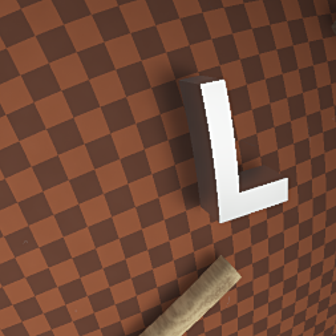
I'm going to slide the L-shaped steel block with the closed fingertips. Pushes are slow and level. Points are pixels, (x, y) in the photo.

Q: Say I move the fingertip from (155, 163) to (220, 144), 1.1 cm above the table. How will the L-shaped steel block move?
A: It slides, and turns clockwise by about 25° (seen from above).
